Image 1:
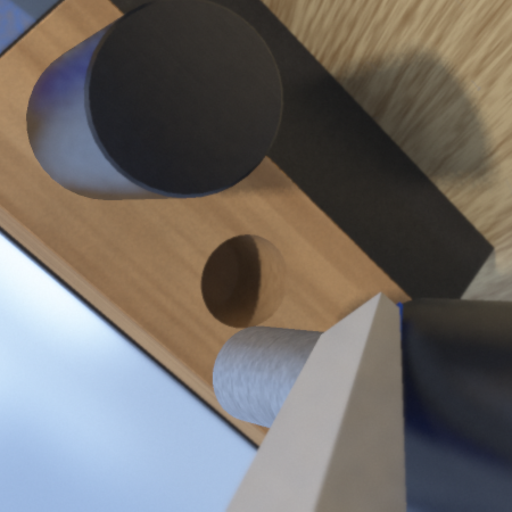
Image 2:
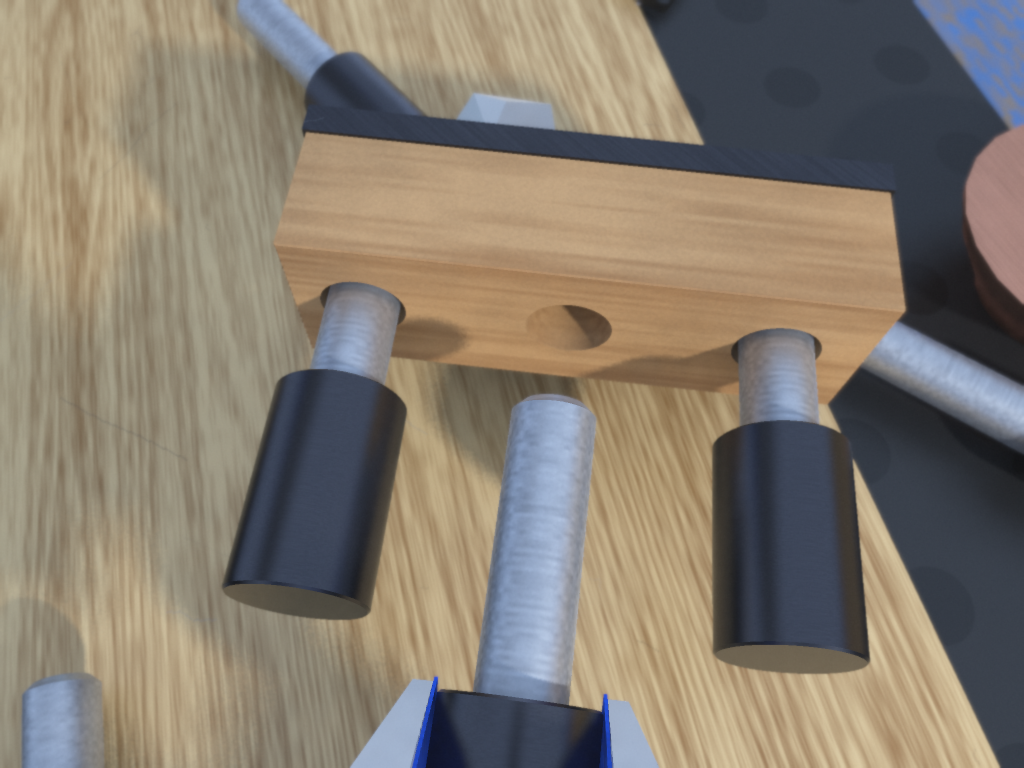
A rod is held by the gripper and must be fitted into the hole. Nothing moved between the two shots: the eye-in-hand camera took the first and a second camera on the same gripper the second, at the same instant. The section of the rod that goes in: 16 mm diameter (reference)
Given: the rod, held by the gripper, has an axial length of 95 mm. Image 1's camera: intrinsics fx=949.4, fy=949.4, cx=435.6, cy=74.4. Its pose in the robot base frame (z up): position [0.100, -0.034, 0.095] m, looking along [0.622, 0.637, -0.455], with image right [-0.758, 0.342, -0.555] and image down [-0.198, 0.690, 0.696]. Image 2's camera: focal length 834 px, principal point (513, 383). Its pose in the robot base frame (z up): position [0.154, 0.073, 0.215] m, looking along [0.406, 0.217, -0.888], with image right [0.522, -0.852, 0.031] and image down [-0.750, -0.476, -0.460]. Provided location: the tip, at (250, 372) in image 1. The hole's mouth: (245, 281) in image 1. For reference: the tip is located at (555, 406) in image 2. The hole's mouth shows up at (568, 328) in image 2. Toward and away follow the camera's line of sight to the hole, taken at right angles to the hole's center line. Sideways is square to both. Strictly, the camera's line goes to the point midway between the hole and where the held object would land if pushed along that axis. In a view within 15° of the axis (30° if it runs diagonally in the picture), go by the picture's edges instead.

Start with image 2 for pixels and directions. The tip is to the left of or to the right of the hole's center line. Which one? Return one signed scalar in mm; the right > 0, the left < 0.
-1.3
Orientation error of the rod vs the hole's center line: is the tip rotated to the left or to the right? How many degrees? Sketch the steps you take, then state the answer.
Tip at (555, 406)
50 mm back along its center line: (522, 684)
If it were straight, that would be at (529, 683)
The difference has a component of 7.0 px to the left
At about 6.11 px/mm, that's 7.0 / 6.11 = 1.1 mm
Its back end leans asin(1.1 / 50) = 1° that way, so its tip points to the right
Final answer: 1° right
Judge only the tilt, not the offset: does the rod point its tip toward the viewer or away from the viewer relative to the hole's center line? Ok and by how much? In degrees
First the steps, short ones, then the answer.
Tip at (555, 406)
50 mm back along its center line: (522, 684)
If it were straight, that would be at (529, 683)
The difference has a component of 3.9 px away from the viewer
At about 0.88 px/mm, that's 3.9 / 0.88 = 4.4 mm
Its back end leans asin(4.4 / 50) = 5° that way, so its tip points toward the viewer
Final answer: 5° toward
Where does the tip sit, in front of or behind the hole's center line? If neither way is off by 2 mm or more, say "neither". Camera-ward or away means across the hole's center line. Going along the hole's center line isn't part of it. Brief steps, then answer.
Image 2: tip at (555, 406), hole at (568, 328)
Image 1: tip at (250, 372), hole at (245, 281)
Let g be the gap along the axis, d the offset away from image 2's camera, and s the offset to the right in image 2
s ≈ -1.3 mm
In image 2 it looks 14.8 mm out along the axis: 0.85 g + 0.52 d = 14.8
In image 1 it looks 15.3 mm across the axis (down is positive): -0.89 d - 0.46 s = 15.3
Solving: g = 27.5 mm, d = -16.5 mm
Final answer: in front
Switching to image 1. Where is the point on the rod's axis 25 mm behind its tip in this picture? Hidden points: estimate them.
(321, 384)
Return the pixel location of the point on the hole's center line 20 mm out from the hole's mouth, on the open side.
(284, 287)
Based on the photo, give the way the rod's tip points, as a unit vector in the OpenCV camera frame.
[-0.60, 0.16, 0.78]
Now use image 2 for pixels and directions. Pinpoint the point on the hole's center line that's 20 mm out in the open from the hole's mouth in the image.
(561, 409)
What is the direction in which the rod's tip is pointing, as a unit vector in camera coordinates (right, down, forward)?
[0.13, -0.92, 0.38]
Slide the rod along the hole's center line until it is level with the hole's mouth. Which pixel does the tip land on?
(566, 285)
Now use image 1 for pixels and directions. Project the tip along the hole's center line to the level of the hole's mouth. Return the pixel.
(199, 352)
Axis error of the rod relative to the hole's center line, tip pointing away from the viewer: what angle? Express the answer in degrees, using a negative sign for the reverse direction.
-3
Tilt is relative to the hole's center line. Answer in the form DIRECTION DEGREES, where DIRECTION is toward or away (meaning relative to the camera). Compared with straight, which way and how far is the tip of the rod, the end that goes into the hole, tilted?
toward 3
